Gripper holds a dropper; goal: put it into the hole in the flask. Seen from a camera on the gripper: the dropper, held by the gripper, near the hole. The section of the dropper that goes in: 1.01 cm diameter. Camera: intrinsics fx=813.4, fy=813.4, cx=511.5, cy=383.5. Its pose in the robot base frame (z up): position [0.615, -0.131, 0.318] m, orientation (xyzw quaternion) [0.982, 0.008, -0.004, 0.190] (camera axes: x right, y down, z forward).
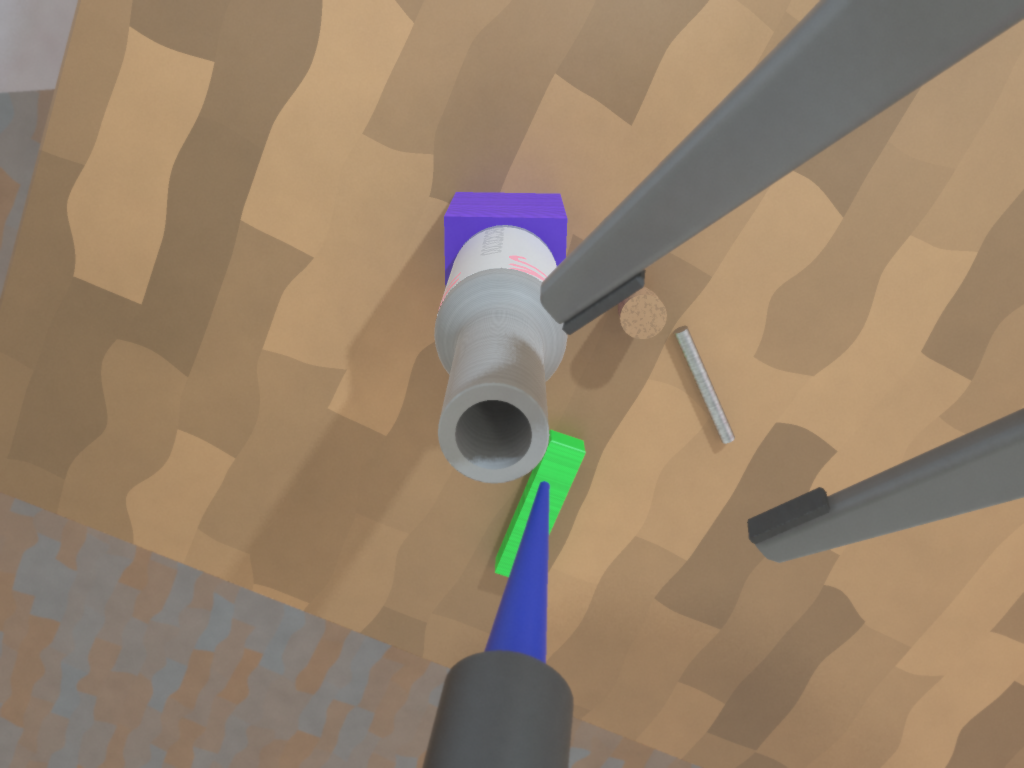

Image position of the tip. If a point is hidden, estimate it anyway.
(544, 485)
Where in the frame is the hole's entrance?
(493, 435)
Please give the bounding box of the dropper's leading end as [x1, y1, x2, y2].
[539, 481, 549, 489]
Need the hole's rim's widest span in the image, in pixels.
77
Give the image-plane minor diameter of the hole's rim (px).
69
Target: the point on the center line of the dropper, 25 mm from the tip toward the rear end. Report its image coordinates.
(528, 577)
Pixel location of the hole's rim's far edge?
(493, 469)
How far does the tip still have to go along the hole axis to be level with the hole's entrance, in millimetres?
8 mm
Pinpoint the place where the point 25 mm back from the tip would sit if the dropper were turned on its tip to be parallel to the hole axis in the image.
(548, 561)
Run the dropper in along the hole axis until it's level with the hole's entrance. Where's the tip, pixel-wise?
(543, 465)
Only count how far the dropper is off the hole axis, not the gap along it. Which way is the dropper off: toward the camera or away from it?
Away from the camera, 7 mm.
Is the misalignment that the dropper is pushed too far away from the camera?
Yes
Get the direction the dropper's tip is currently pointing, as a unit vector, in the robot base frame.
[0.13, 0.14, -0.98]
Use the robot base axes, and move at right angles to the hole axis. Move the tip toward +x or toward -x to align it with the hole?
-x
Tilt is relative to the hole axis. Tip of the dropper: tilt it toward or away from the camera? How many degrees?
Away, 8°
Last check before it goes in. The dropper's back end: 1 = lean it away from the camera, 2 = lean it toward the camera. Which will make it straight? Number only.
2
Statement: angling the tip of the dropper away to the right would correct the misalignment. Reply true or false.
false
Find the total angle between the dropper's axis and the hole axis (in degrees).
11
